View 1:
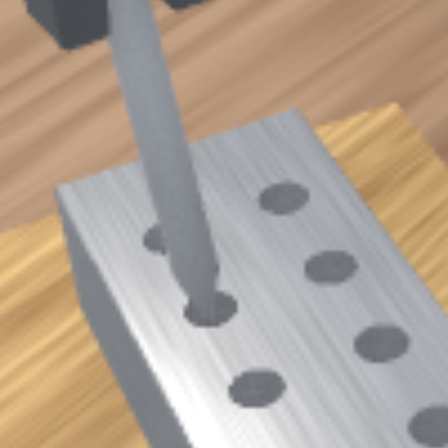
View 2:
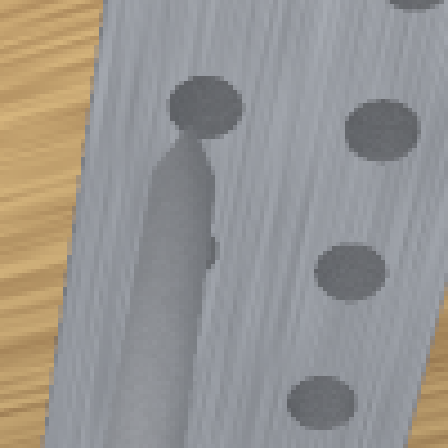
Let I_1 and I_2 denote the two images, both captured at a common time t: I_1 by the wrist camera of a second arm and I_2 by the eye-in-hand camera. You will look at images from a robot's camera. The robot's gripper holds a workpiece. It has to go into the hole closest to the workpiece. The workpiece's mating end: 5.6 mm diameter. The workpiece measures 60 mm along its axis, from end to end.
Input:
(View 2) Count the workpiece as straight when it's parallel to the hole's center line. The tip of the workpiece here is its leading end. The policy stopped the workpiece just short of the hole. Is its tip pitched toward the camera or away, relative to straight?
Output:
Its tip is pitched away from the camera.

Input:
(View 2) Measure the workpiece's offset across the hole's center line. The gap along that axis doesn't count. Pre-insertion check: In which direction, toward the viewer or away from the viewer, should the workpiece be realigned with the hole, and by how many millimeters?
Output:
Toward the viewer, 2.3 mm

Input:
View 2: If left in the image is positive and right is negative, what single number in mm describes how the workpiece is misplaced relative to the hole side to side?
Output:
+1.2 mm

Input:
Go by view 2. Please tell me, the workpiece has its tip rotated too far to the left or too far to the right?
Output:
Too far to the right.
